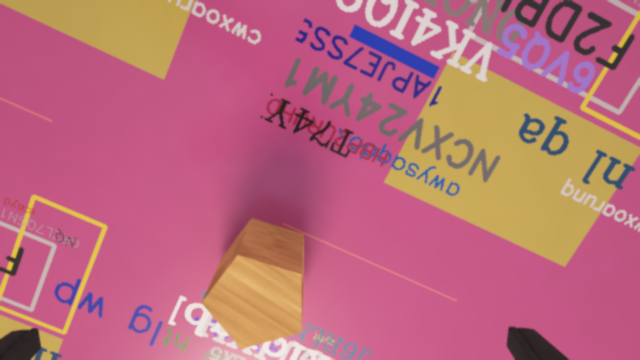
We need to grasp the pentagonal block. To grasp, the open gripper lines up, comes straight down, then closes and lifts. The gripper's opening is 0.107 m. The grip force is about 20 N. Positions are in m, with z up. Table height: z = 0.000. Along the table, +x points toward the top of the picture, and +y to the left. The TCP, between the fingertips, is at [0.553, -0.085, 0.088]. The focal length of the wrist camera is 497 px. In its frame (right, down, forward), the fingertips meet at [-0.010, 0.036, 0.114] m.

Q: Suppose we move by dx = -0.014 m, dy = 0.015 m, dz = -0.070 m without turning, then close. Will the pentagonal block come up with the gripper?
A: Yes.
